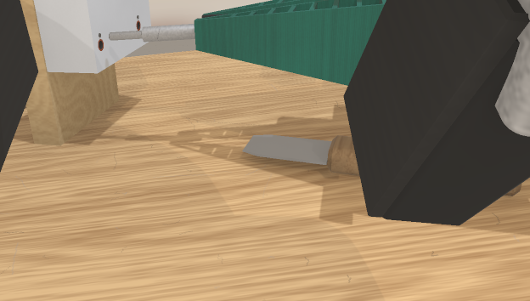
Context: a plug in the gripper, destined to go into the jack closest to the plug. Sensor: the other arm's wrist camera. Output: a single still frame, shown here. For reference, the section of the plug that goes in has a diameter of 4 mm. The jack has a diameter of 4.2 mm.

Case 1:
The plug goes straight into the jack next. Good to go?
No. Swing the plug's back end 3 deg toward the bottom of the picture and 6 deg nearer to the camera, pivoting on its tip. Shift the plug 4.2 mm toward the bottom of the picture and 1.3 mm nearer to the camera. Then push it straight in.
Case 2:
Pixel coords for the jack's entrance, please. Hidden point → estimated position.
[100, 45]
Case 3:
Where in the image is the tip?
[109, 36]
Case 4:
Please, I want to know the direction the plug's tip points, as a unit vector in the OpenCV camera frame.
[-0.97, 0.01, 0.24]
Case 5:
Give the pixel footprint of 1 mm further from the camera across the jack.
1.0
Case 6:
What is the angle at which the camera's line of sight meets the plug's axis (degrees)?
69 deg
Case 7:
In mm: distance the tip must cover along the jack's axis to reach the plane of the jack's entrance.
4.4 mm
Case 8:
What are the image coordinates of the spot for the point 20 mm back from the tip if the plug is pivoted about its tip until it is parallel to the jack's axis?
[146, 36]
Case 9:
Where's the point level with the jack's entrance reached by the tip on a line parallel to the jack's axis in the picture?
[101, 36]
